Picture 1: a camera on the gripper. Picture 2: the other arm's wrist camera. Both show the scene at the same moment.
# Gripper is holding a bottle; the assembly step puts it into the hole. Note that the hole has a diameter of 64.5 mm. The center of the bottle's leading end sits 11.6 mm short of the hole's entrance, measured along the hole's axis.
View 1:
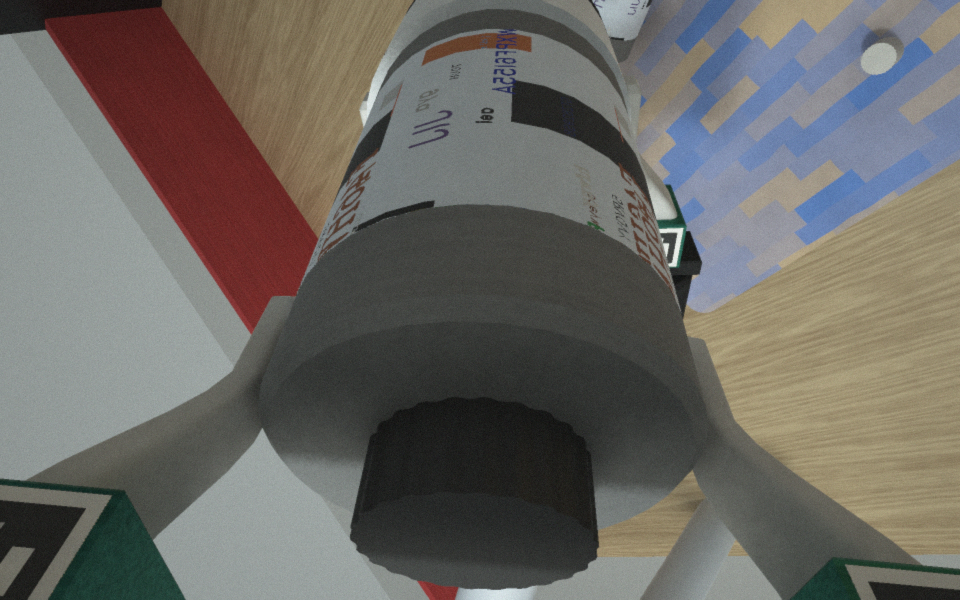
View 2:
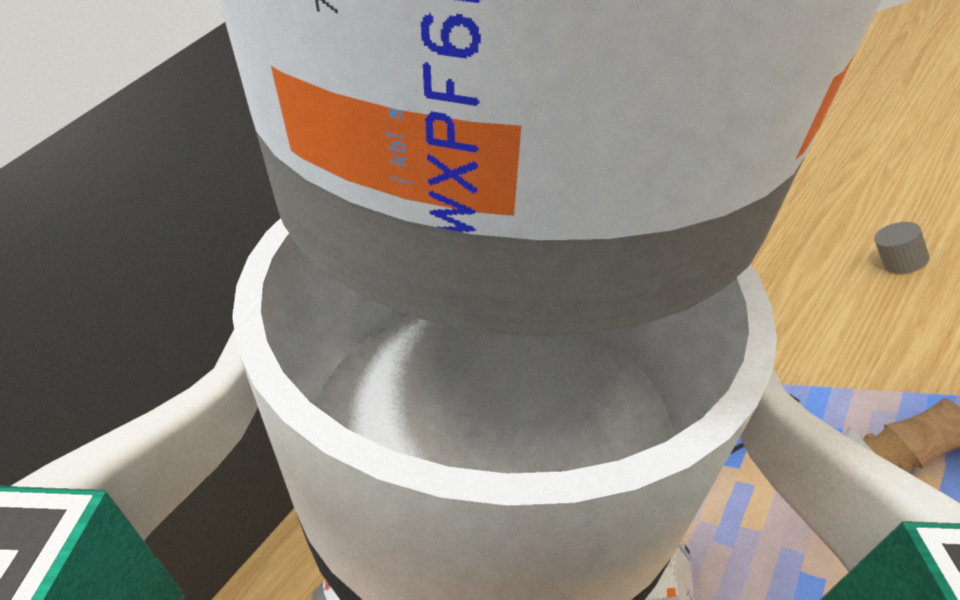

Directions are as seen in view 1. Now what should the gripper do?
Tilt the bottle's rear end 4 degrees closer to the camera, pivoting on its leading end. Move the bottle 6 mm farther from the camera. Then slide it straight in.
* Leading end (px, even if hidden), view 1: (499, 138)
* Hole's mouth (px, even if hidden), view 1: (496, 138)
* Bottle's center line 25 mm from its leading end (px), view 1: (495, 197)
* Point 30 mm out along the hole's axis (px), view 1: (492, 197)
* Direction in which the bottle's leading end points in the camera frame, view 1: [0.06, -0.71, 0.70]
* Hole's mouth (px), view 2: (504, 267)
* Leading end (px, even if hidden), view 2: (518, 173)
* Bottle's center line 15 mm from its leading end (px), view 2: (528, 58)
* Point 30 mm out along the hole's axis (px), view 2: (521, 38)
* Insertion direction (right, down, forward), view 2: [-0.03, 0.76, 0.65]
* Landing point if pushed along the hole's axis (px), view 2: (512, 244)
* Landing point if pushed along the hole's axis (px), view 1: (500, 118)
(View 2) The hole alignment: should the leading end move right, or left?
Left
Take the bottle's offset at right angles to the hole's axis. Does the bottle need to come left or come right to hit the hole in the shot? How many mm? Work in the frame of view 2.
Left, 1 mm
